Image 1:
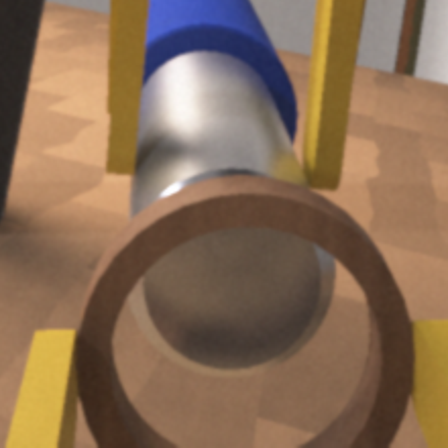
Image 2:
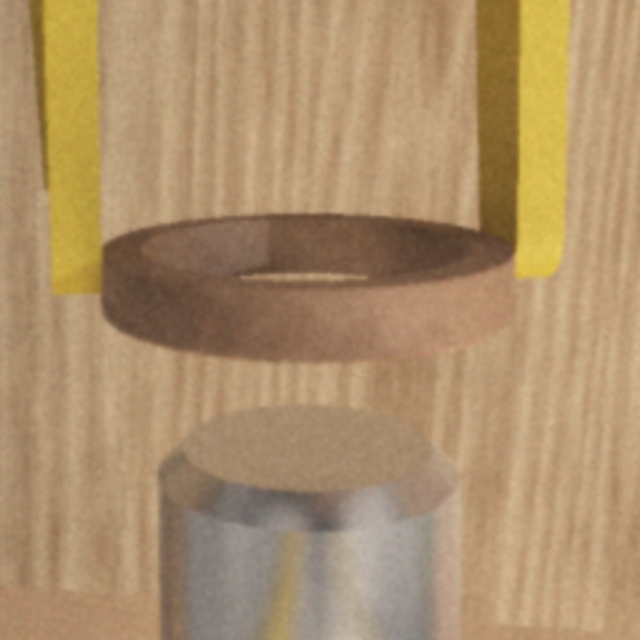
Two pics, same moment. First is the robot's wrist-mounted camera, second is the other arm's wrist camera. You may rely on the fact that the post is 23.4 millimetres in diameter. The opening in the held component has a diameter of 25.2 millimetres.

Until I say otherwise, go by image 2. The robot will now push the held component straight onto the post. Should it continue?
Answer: Yes. It's lined up and straight, so guide it straight on.
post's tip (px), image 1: (232, 281)
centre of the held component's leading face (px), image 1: (241, 333)
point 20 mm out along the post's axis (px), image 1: (250, 391)
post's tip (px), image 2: (306, 443)
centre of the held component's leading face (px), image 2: (305, 307)
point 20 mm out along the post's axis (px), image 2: (304, 188)
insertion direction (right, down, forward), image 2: [0.01, 1.00, 0.05]
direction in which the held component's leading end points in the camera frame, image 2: [0.01, 1.00, 0.05]
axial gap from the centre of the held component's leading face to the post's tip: 10.7 mm
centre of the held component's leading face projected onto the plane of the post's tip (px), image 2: (306, 444)
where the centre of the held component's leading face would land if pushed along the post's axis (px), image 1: (232, 280)
